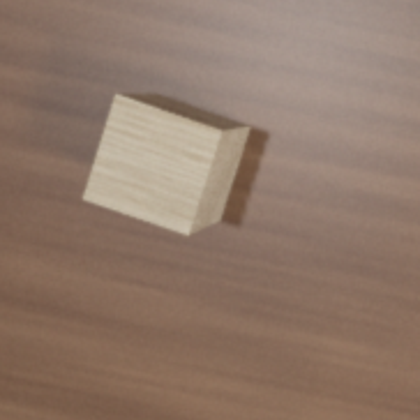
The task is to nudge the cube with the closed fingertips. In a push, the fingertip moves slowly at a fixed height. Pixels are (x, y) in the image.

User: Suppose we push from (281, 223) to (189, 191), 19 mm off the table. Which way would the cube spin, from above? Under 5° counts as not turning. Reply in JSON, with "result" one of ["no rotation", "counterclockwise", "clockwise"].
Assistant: {"result": "clockwise"}
